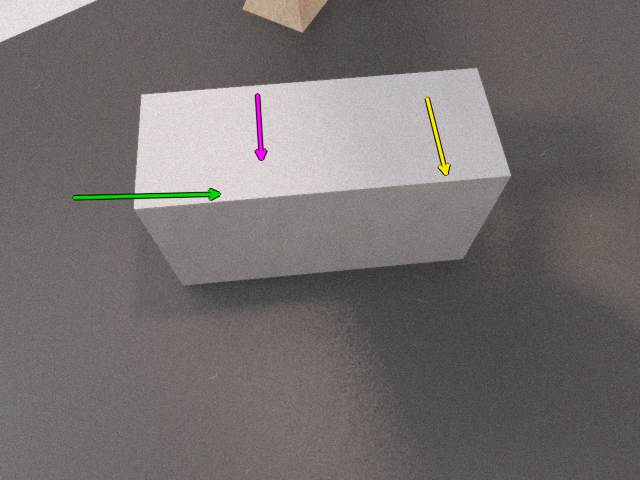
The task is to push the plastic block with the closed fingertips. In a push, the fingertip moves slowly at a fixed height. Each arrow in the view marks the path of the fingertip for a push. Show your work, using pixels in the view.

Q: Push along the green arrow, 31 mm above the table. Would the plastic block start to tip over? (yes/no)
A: Center of mass: (318, 185)
Path: (74, 197) to (218, 194)
The push is 31 mm up, and the edge of the base is 70 mm past the center of mass.
Tipping takes table friction over about 2.3, and most tables have less.
Answer: no
